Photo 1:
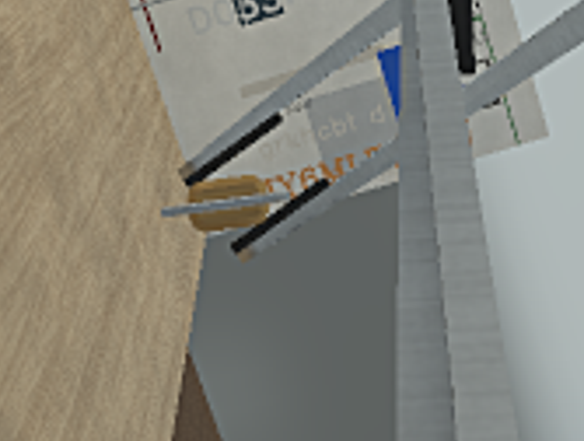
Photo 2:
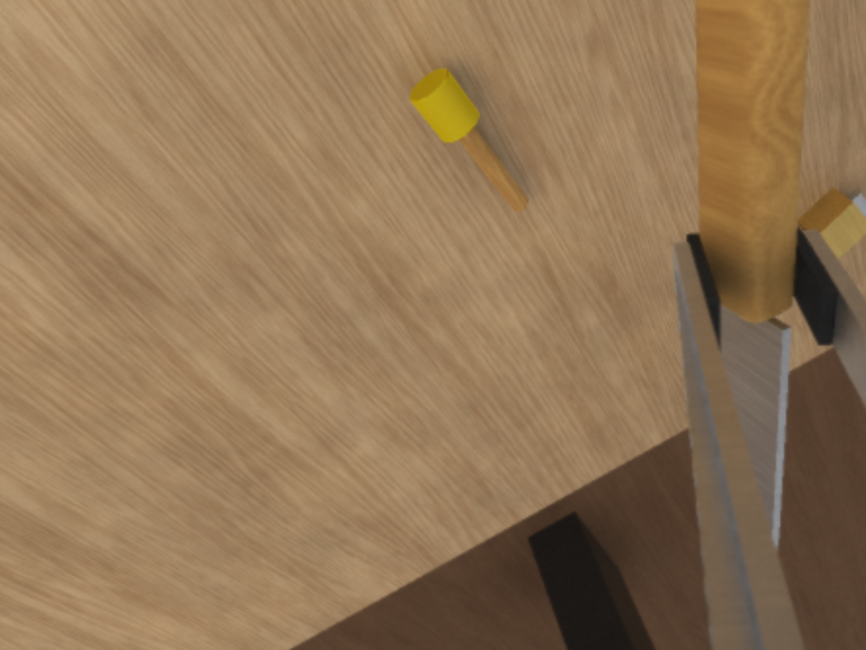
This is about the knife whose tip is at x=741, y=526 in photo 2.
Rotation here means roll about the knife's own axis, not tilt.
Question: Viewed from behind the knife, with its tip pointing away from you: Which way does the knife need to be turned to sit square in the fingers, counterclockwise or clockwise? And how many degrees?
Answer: clockwise, 28 degrees
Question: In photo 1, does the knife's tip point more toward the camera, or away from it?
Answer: toward
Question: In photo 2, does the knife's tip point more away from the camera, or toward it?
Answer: away
